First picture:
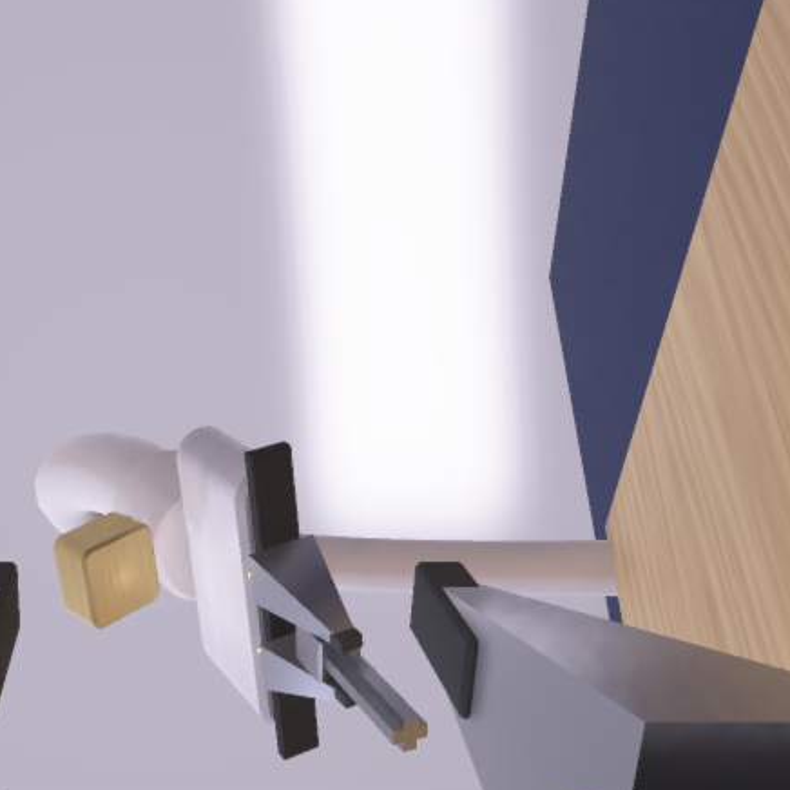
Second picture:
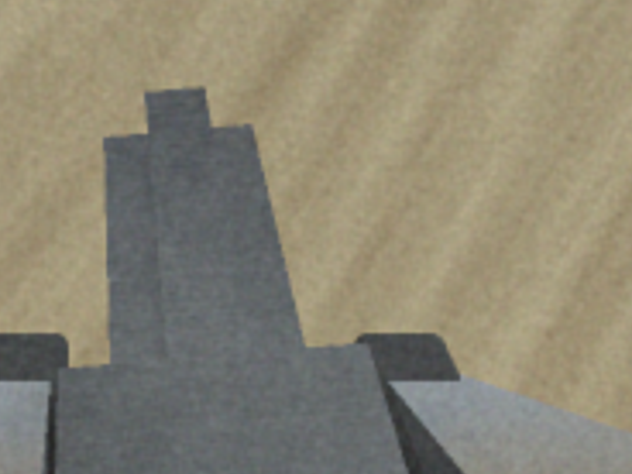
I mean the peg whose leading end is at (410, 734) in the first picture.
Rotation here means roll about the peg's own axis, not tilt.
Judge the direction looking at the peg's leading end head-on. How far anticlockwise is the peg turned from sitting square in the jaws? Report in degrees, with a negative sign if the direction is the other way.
-6
